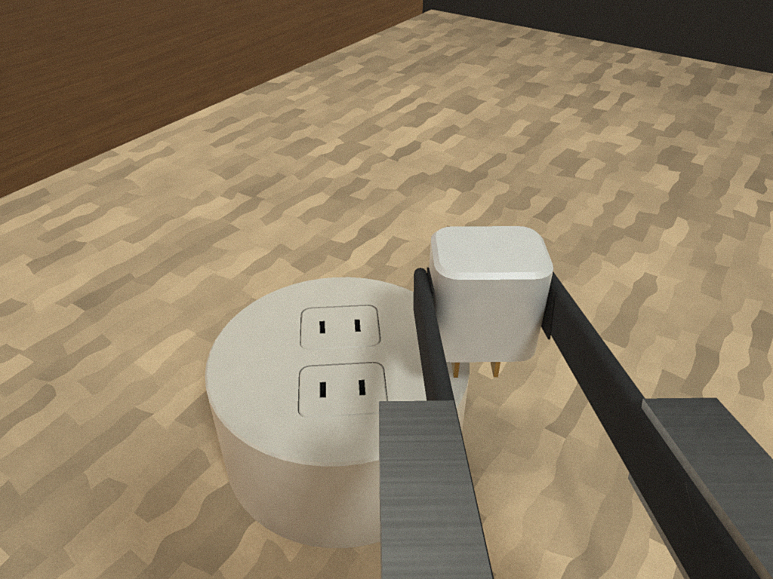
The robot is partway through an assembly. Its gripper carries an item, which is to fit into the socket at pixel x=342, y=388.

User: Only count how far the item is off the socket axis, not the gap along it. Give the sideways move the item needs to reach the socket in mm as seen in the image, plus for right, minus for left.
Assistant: -42.2 mm
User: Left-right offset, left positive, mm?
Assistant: -42.2 mm
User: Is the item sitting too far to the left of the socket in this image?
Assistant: No
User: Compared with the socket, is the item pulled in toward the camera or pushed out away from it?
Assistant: Pushed out
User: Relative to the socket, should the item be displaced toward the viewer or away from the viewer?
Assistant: Toward the viewer
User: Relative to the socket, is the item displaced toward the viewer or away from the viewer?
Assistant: Away from the viewer
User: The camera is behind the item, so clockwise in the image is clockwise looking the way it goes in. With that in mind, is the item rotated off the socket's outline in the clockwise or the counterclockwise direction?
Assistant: It's rotated off in the clockwise direction.
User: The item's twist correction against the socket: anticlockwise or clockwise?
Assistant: The twist correction is anticlockwise.
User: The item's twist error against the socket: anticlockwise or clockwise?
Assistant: The twist error is clockwise.
